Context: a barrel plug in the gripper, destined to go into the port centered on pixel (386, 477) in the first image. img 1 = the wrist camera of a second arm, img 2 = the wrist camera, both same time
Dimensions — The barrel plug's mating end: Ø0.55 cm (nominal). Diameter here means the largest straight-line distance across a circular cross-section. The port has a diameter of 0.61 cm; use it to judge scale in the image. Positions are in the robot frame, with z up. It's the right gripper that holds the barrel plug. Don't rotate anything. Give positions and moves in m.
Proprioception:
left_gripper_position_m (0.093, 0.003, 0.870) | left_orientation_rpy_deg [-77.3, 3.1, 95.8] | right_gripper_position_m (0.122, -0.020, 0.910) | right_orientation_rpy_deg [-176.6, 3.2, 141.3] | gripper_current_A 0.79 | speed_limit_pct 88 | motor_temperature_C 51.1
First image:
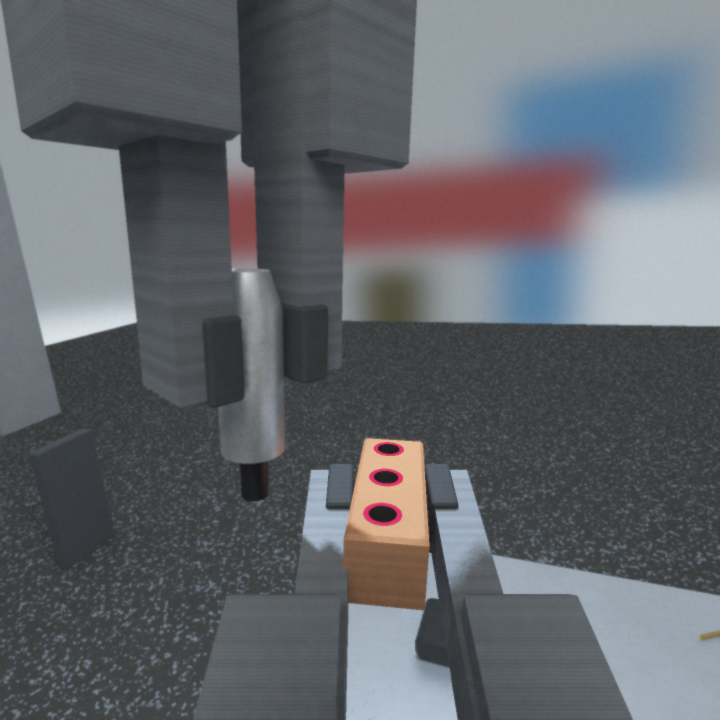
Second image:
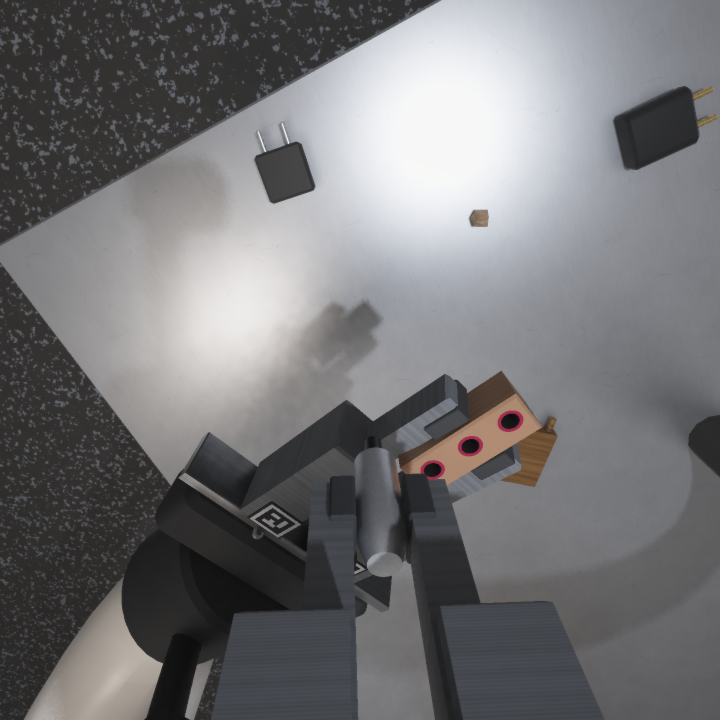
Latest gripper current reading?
0.79 A

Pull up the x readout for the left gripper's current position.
0.093 m

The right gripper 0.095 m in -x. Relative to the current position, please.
(-0.095, 0.000, 0.000)
